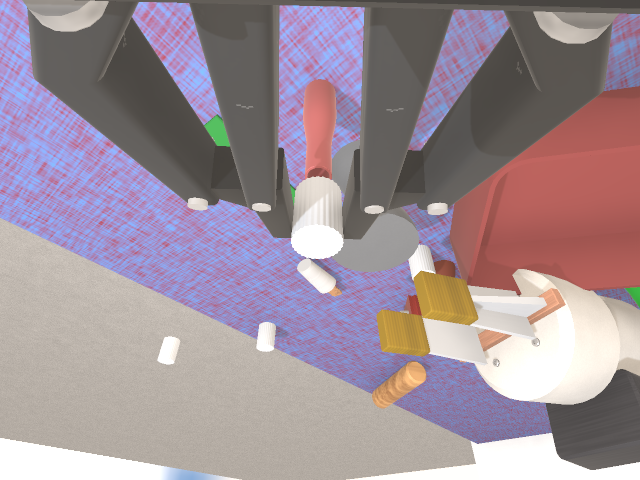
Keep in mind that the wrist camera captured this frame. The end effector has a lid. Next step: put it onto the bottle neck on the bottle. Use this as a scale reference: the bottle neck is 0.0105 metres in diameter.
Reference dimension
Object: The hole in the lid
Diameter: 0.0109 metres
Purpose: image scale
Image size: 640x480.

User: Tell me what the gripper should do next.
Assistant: It's lined up and straight, so guide it straight on.
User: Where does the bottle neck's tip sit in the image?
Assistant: (318, 176)
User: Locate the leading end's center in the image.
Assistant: (318, 194)
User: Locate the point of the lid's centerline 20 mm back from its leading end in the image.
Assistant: (317, 235)
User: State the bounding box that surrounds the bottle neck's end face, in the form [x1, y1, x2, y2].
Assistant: [304, 165, 332, 187]
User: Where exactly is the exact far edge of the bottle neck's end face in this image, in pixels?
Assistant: (318, 187)
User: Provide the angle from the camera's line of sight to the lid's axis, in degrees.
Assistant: 41°
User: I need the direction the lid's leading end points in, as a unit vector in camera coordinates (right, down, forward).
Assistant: [0.01, -0.75, 0.66]
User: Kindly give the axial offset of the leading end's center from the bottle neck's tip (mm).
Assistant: 10.2 mm
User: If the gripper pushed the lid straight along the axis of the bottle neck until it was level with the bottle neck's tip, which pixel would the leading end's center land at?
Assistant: (318, 176)
